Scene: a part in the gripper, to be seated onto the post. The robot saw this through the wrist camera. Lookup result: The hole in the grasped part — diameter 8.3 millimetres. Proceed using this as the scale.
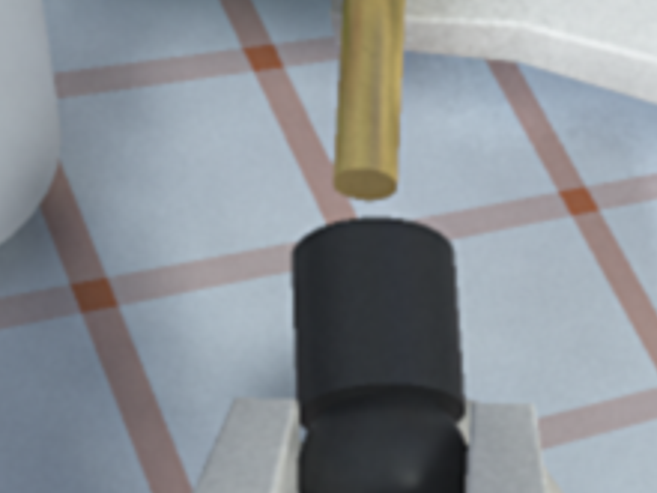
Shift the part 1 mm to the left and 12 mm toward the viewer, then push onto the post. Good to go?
No. That move goes the wrong way. Tilt the part's tail end 5° to the left, pivoting on its leading end. Move the part 1 mm to the left and 12 mm away from the viewer. Then push it straight on.
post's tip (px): (365, 184)
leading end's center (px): (373, 255)
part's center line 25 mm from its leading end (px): (385, 473)
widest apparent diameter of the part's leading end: 164 px
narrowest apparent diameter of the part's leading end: 75 px
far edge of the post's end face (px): (364, 201)
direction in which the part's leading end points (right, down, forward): [-0.08, -0.96, 0.27]
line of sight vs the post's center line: 61°
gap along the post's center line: 15 mm
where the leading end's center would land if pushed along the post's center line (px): (379, 130)
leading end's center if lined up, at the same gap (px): (359, 303)
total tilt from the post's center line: 5°
